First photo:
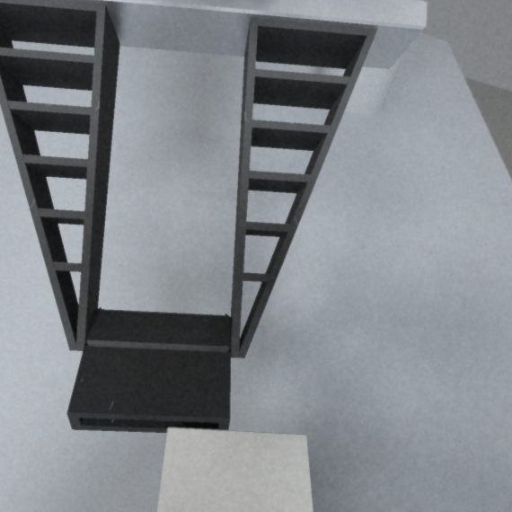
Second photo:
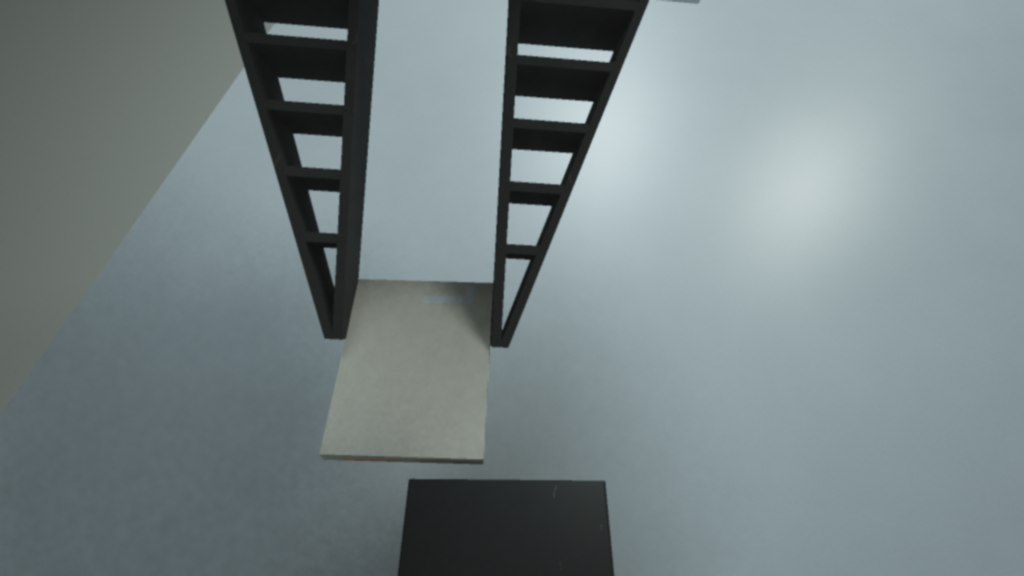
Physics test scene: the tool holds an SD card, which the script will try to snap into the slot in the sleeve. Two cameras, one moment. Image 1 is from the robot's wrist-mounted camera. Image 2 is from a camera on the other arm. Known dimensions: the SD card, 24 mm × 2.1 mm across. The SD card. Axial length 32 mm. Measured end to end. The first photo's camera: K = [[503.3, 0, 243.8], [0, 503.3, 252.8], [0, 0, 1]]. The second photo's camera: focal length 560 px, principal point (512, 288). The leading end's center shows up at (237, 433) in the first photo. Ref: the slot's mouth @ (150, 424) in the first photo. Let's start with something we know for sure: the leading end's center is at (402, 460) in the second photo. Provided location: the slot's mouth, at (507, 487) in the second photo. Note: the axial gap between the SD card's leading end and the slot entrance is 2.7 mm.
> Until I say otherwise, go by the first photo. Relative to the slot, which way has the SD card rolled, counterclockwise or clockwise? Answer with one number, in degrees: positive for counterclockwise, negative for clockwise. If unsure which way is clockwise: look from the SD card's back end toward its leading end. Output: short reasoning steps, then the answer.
Across its leading end, its midline runs from (168, 429) to (305, 436)
Matched to the slot, that would run from (168, 429) to (305, 436)
So it's rolled about 0°
Answer: 0

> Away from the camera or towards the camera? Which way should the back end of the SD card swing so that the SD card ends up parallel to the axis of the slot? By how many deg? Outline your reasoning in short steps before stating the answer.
If it were straight, the SD card would be seen about 65° from end-on
It's seen about 62° from end-on
Its back end leans 65 - 62 = 3° towards the camera, so its leading end points away from the camera
Answer: 3° away

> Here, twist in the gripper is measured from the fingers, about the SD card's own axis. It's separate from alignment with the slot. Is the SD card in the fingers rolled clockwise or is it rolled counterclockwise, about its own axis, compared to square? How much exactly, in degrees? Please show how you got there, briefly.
Across its leading end, its midline runs from (168, 429) to (305, 436)
Square in the fingers, that would run from (168, 432) to (305, 434)
So it's rolled about 4° clockwise
Answer: 4° clockwise

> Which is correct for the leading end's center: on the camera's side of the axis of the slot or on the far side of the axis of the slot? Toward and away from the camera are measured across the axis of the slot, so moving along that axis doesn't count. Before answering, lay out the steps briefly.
The first photo: leading end at (237, 433), slot at (150, 424)
The second photo: leading end at (402, 460), slot at (507, 487)
Let g be the gap along the axis, d the offset away from the first photo's camera, and s the offset to the right in the first photo
s ≈ 15.5 mm
In the first photo it looks 0.4 mm out along the axis: 0.9 g + 0.43 d - 0.04 s = 0.4
In the second photo it looks 3.6 mm out along the axis: 0.95 g - 0.3 d = 3.6
Solving: g = 2.7 mm, d = -3.3 mm
Answer: Camera's side

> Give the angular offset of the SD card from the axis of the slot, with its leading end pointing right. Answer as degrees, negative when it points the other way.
1

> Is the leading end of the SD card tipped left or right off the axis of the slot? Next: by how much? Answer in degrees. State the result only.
1° right

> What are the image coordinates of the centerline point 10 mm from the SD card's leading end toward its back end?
(235, 492)

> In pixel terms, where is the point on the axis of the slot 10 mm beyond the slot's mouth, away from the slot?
(142, 481)

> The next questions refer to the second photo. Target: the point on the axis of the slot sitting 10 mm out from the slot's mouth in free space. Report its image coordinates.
(507, 423)

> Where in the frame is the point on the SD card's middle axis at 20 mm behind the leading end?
(418, 341)

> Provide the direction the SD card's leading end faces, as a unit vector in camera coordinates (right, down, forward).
[-0.03, 0.82, -0.57]

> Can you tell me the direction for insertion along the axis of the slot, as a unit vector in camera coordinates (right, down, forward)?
[-0.01, 0.80, -0.60]

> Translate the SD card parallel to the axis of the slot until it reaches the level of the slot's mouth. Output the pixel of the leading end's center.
(399, 478)

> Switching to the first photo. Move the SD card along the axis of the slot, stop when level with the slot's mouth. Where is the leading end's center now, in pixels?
(237, 418)

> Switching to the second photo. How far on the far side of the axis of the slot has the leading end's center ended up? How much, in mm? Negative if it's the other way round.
-1.8

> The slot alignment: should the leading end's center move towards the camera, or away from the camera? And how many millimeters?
1.8 mm away

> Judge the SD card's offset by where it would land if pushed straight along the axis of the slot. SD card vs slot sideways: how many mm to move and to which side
15.8 mm, right

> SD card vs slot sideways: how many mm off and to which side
15.8 mm, left
